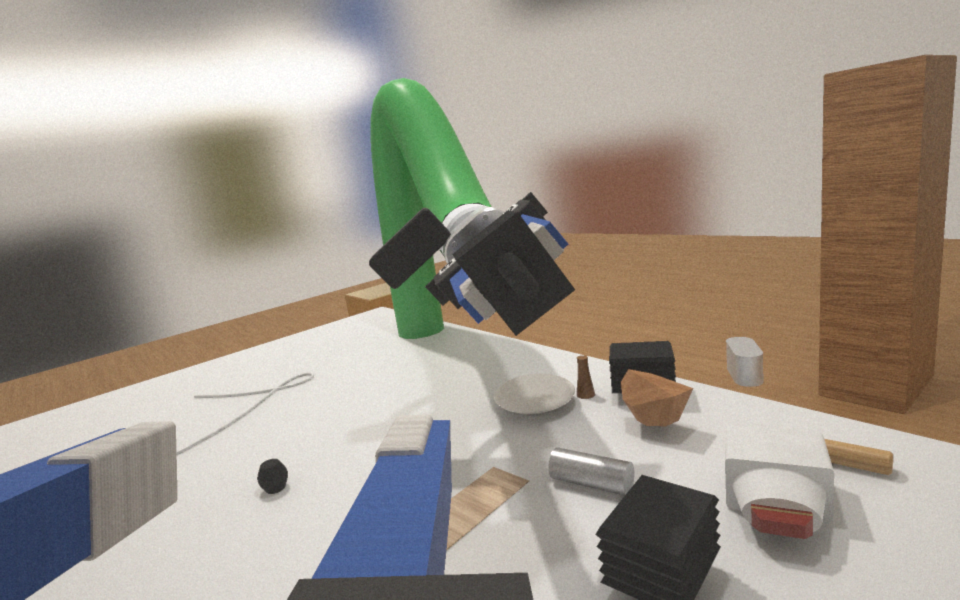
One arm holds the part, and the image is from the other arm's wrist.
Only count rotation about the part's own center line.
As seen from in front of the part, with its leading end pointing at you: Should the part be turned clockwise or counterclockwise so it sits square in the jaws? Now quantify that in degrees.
Counterclockwise, 4°

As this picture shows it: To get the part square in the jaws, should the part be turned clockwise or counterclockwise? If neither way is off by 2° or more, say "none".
Counterclockwise

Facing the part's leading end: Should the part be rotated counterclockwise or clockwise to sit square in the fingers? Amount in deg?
Counterclockwise, 4°
